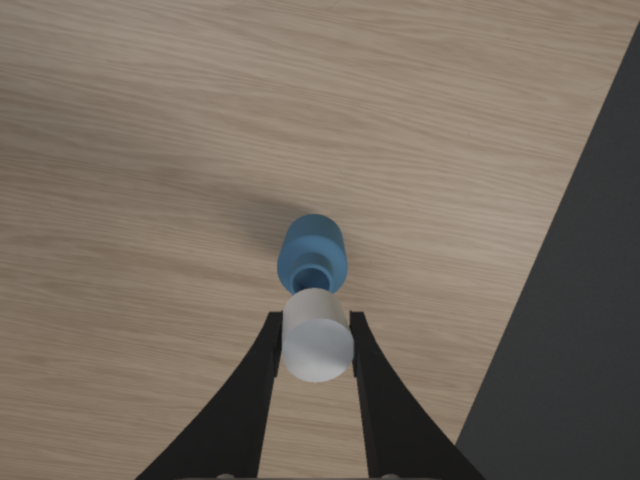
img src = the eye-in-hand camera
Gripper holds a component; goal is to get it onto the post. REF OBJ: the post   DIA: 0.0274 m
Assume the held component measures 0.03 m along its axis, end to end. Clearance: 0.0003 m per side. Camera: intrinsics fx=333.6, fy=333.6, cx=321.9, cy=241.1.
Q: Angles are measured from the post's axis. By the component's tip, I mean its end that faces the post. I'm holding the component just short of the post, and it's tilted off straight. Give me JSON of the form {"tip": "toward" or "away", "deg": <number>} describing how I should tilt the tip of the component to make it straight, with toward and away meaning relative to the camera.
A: {"tip": "toward", "deg": 3.2}
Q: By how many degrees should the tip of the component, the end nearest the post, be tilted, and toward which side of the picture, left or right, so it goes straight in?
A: 5.7° to the right
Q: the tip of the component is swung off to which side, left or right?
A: left
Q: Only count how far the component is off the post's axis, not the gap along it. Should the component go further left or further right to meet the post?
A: left
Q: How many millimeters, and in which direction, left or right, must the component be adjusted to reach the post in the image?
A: 2.1 mm, left
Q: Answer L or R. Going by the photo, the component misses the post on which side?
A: R
